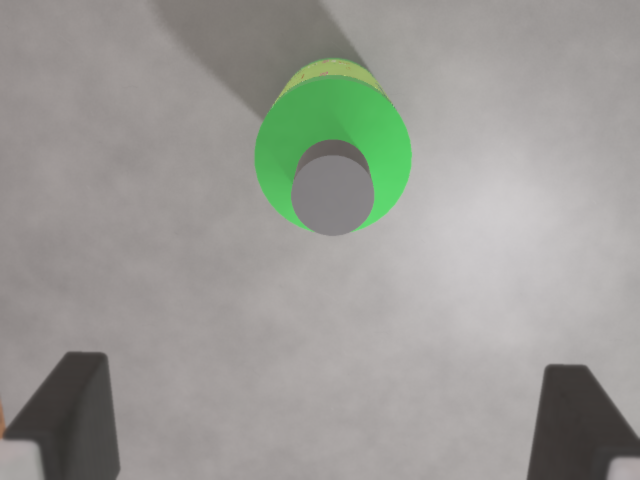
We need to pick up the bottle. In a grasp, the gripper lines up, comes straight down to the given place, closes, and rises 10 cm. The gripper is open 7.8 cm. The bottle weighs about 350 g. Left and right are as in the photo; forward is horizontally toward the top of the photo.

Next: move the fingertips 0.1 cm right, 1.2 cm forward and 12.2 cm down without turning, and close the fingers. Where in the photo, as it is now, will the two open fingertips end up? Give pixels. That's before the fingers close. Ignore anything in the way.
(224, 182) and (438, 187)

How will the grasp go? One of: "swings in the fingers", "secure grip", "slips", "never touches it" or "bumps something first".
secure grip

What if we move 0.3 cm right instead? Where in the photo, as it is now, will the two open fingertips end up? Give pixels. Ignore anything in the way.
(131, 414) and (550, 425)

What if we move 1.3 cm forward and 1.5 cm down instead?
(132, 313) and (518, 323)
